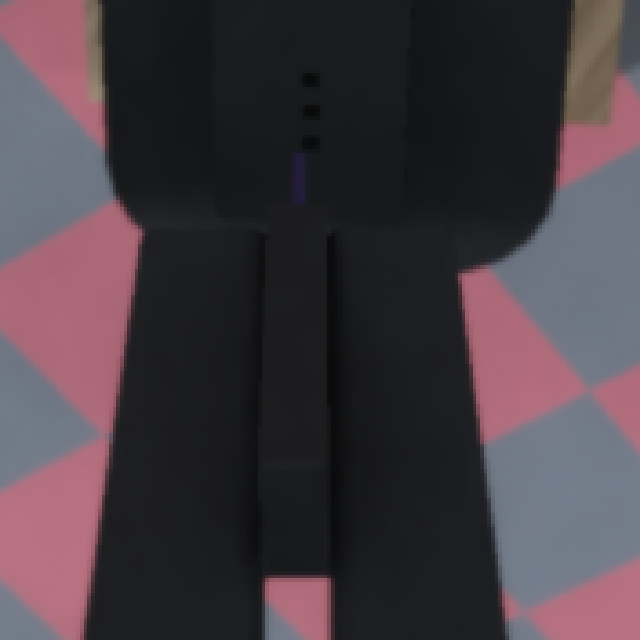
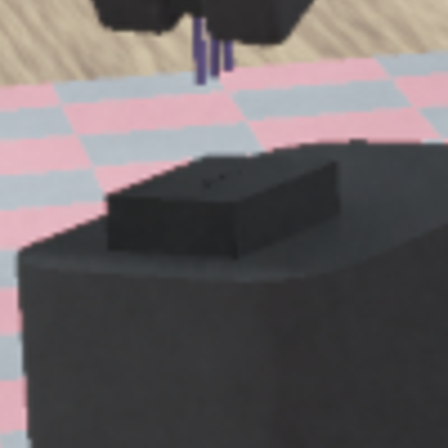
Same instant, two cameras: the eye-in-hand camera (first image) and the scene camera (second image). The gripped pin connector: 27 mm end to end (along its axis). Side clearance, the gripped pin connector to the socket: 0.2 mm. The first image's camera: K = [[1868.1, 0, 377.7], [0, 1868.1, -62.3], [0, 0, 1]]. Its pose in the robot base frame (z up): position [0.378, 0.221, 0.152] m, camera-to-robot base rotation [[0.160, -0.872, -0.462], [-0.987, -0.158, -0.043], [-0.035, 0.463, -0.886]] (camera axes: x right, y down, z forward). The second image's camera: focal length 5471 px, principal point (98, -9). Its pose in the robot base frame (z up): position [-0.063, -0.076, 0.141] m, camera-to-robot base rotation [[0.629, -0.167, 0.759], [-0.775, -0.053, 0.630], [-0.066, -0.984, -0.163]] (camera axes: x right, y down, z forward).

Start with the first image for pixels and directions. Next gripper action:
Tilt the gripped pin connector's rear end 4° left and 3° towards the camera, pivoting on its tip. Then slide it straight in.

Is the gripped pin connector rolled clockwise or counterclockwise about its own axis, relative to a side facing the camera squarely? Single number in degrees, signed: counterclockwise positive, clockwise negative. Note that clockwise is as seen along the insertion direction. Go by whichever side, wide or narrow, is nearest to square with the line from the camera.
+1
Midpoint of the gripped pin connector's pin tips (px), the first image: (299, 190)
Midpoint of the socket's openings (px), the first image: (310, 113)
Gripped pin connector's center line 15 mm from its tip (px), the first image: (296, 354)
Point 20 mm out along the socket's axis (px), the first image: (286, 299)
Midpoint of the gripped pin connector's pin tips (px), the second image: (214, 77)
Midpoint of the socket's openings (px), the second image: (221, 177)
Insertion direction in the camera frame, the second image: [0.07, 0.98, 0.16]
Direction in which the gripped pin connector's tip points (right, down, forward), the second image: [0.04, 0.97, 0.24]
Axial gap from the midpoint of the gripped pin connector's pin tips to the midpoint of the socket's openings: 0.9 cm
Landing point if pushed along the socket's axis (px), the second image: (220, 177)
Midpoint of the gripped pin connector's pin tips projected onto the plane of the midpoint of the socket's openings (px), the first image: (309, 113)
